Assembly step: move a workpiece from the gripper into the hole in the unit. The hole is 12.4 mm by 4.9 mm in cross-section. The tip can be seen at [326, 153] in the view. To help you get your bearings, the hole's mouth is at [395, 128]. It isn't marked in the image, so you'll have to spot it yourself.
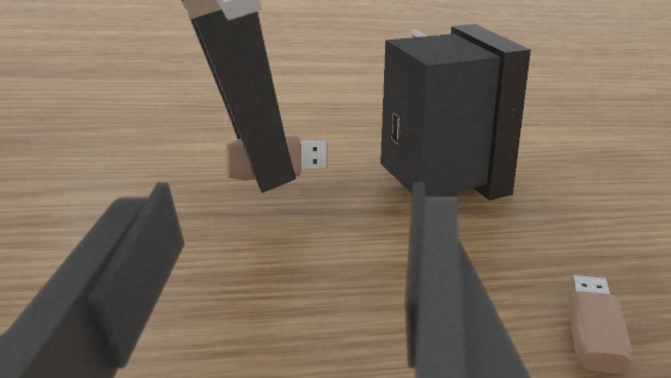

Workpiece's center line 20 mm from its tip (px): [279, 156]
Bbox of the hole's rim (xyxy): [392, 113, 398, 143]
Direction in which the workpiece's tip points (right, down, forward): [0.89, -0.03, 0.46]
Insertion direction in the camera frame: [0.85, -0.13, 0.50]
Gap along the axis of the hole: 29 mm
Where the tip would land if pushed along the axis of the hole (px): [386, 143]
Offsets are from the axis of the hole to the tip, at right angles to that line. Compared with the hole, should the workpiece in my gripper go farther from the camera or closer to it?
It should go closer to the camera.
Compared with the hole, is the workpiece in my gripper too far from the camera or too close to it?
It's too far from the camera.
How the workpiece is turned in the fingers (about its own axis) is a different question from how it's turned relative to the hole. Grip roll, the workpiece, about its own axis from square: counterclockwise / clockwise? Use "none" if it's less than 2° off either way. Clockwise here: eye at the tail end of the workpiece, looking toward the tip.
Counterclockwise
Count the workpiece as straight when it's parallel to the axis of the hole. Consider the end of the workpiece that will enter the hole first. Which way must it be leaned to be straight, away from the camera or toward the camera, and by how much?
Away from the camera, 3°
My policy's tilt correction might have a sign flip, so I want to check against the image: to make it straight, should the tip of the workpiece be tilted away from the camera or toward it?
The tip should be tilted away from the camera.
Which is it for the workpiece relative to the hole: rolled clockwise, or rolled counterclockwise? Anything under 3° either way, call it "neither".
Counterclockwise
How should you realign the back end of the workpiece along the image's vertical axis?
Tilt it down
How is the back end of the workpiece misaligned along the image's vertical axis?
Tilted up
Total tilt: 7°
